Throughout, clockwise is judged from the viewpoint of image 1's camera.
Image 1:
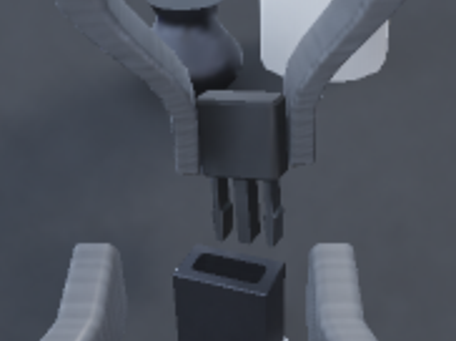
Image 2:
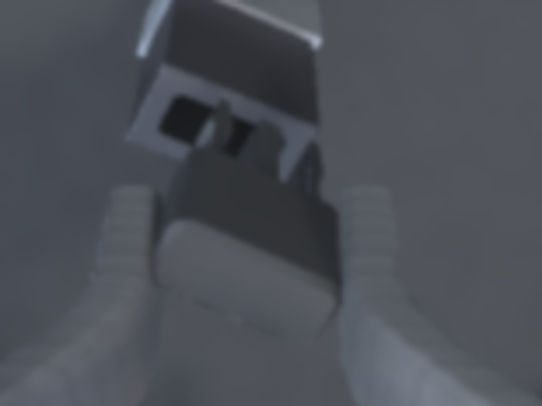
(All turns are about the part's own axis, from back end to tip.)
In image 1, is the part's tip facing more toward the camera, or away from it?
Away
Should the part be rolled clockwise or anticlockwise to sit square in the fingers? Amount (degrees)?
Anticlockwise, 28 degrees
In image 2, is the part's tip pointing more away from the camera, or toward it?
Away
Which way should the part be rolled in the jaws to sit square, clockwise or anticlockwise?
Anticlockwise
